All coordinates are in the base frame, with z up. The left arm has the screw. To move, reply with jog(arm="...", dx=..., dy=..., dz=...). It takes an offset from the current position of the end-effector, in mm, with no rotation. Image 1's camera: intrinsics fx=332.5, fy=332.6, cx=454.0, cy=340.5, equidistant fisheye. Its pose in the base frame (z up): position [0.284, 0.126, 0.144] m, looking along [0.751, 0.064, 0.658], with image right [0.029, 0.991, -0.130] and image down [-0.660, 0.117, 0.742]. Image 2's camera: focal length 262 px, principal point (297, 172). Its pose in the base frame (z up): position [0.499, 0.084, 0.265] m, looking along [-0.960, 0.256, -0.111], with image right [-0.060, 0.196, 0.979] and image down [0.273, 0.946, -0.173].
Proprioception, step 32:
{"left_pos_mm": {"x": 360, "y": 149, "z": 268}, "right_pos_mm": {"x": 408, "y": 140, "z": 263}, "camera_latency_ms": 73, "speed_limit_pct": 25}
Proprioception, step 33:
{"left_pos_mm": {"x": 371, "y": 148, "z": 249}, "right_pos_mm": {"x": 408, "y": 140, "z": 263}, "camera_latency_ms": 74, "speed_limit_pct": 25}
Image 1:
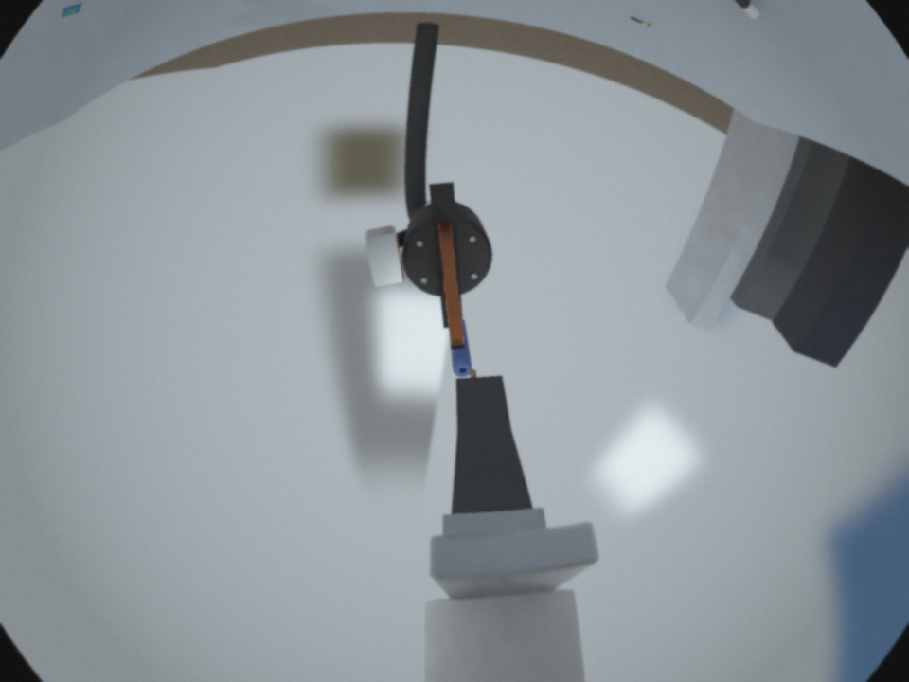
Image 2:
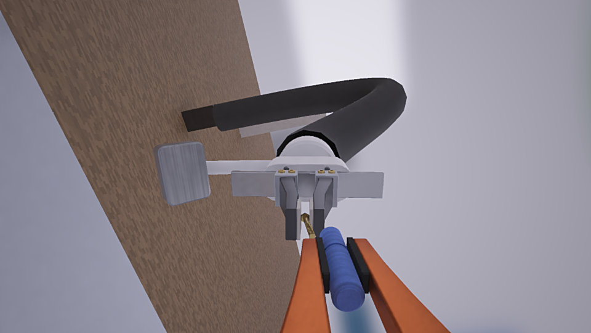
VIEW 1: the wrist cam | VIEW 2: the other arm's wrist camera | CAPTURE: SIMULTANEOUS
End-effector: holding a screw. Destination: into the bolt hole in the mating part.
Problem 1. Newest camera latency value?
74 ms
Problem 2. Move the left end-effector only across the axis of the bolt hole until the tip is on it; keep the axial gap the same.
jog(arm="left", dx=-1, dy=-3, dz=8)
